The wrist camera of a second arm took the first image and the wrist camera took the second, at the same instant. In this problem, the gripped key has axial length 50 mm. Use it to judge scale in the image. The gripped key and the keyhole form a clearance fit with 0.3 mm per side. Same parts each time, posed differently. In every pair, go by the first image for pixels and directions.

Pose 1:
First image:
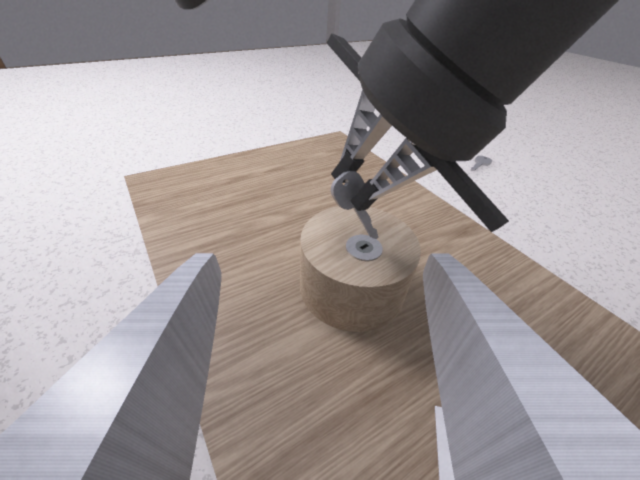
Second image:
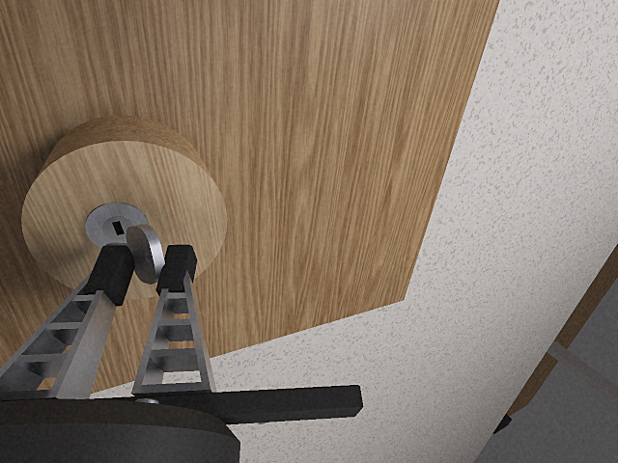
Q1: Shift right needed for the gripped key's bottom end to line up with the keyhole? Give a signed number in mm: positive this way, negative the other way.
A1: -6.6

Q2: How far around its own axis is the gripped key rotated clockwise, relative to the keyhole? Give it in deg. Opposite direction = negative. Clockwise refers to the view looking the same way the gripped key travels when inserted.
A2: 8.3

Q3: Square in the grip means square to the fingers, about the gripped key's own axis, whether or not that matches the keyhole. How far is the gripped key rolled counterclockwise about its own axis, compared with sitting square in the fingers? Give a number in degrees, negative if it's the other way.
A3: 12.2
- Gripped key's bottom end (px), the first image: x=376, y=237
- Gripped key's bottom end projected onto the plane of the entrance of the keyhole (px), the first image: x=374, y=248
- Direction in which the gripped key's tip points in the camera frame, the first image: [0.50, 0.71, 0.49]

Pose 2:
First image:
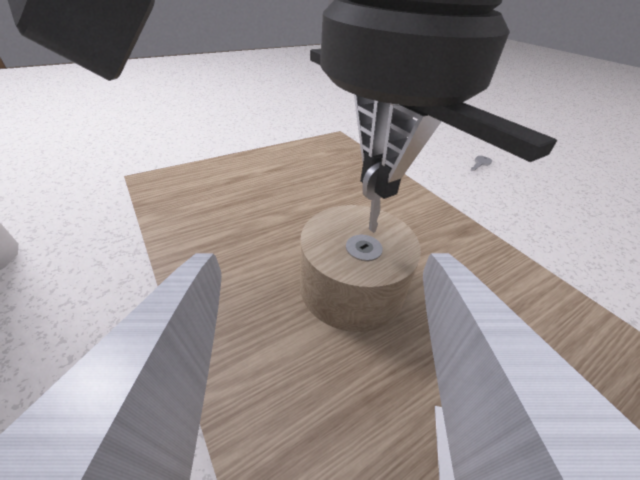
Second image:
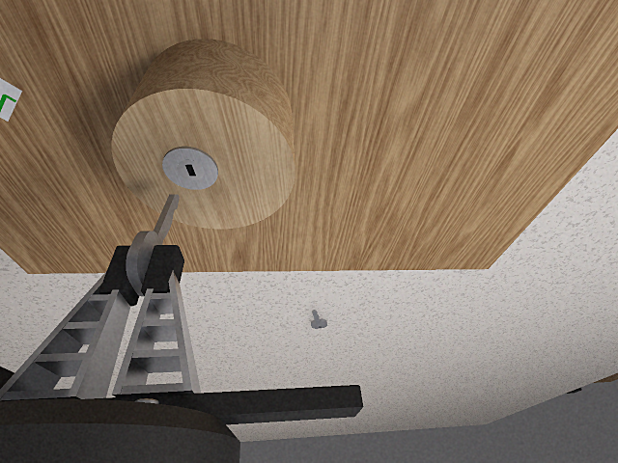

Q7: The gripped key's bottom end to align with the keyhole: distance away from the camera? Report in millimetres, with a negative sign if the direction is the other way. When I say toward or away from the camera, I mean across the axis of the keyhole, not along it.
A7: 1.8

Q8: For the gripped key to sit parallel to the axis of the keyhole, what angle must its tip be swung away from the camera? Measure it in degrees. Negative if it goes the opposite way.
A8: -6.0

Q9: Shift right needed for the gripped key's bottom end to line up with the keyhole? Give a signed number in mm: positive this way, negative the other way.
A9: -3.6

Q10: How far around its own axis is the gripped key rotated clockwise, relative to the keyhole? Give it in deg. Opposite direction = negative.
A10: 2.6

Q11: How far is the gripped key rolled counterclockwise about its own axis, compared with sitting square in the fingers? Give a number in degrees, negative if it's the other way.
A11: 3.4
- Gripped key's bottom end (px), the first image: x=373, y=231
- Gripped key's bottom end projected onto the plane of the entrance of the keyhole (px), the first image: x=369, y=249
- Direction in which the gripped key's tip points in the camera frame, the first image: [0.04, 0.69, 0.73]

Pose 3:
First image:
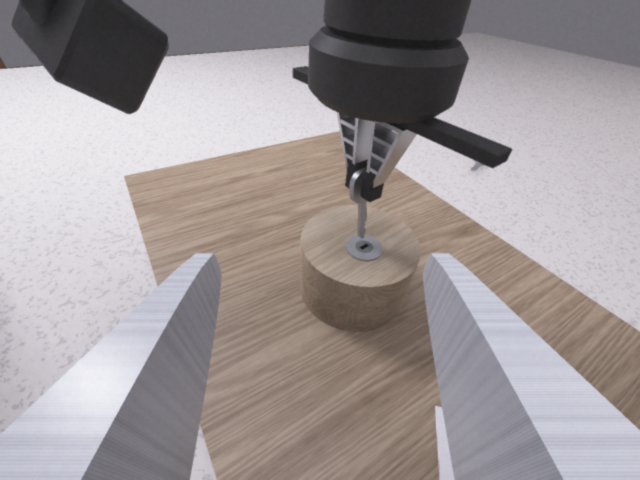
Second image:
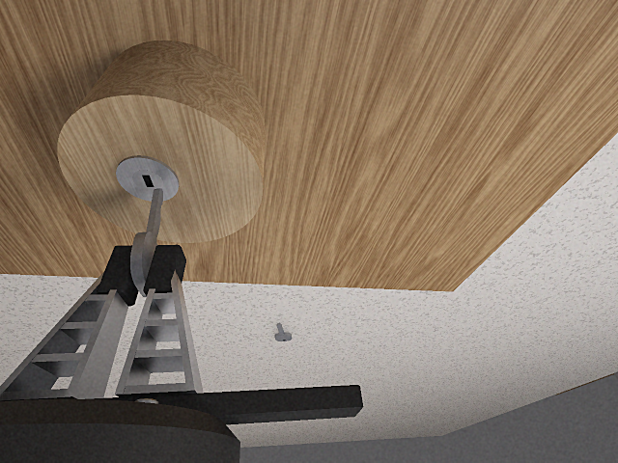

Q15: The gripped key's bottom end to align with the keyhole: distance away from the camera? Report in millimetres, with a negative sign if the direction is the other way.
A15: -4.6

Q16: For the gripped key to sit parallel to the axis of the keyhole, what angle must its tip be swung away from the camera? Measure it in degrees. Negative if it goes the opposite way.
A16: 3.4

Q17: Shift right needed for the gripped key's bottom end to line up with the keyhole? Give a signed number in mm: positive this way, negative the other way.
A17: 2.9

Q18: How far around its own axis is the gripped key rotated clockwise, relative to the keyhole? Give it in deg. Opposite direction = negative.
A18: 0.1

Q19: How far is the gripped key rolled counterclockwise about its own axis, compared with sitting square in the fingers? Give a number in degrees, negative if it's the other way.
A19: 0.1
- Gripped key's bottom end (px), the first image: x=361, y=237
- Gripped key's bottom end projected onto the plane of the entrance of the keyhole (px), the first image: x=360, y=241
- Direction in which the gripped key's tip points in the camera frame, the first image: [0.04, 0.80, 0.60]
